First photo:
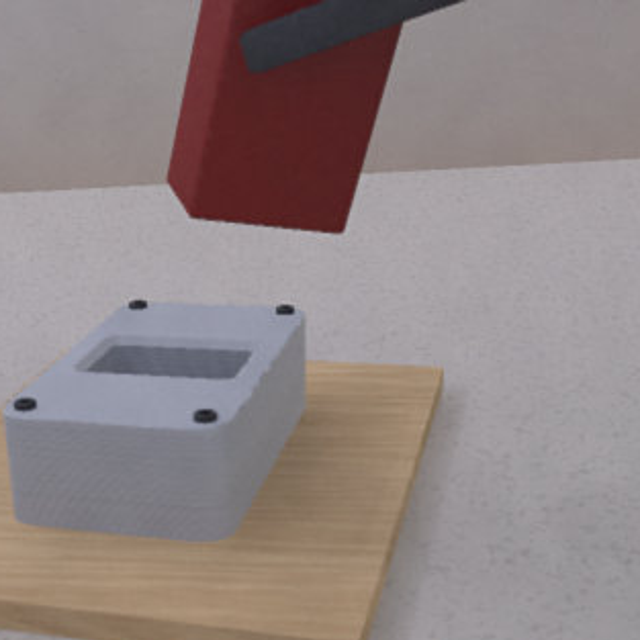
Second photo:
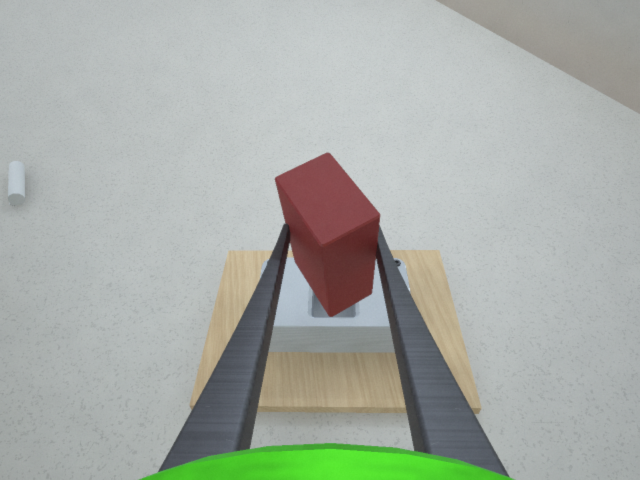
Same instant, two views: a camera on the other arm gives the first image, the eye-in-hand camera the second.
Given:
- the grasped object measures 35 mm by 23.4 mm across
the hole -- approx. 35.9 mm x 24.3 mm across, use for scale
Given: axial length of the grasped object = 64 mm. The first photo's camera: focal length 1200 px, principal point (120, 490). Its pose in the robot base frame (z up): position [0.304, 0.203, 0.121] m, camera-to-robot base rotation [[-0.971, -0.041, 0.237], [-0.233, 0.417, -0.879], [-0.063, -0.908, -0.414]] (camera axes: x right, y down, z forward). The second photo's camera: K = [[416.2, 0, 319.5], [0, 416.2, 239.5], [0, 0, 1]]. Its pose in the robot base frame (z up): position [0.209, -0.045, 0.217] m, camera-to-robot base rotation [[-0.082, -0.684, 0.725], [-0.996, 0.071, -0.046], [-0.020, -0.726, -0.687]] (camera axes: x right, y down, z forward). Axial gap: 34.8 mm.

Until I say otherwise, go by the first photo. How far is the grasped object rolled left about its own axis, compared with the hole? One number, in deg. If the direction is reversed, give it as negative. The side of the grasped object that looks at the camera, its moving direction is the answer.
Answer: -31
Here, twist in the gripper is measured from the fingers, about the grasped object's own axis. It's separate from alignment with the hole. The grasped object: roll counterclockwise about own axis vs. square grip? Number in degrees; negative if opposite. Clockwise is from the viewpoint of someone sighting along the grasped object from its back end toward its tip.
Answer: 31
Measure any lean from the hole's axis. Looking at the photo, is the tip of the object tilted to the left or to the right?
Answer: To the left.
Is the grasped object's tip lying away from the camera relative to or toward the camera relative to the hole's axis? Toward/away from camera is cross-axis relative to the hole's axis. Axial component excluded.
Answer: Toward
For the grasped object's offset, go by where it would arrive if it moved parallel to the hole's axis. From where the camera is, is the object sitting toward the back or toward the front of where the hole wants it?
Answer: front
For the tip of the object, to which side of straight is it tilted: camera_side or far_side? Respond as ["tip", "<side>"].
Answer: ["tip", "far_side"]
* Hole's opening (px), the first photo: (168, 355)
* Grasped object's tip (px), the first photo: (253, 208)
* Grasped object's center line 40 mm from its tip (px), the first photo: (298, 16)
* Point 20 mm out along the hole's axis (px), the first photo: (164, 272)
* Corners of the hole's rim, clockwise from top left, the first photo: (78, 368), (113, 337), (254, 343), (229, 376)
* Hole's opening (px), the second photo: (333, 289)
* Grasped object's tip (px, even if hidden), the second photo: (332, 276)
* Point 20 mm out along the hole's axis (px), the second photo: (333, 265)
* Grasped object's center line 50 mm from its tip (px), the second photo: (327, 217)
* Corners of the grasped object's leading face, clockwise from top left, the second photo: (295, 261), (334, 240), (371, 293), (330, 316)
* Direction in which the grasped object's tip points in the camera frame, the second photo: [0.06, 0.52, 0.85]
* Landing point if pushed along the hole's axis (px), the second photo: (332, 320)
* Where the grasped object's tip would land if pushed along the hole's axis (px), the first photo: (255, 361)
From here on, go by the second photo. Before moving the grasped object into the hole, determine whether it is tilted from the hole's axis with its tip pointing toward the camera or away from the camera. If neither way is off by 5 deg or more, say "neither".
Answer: Away
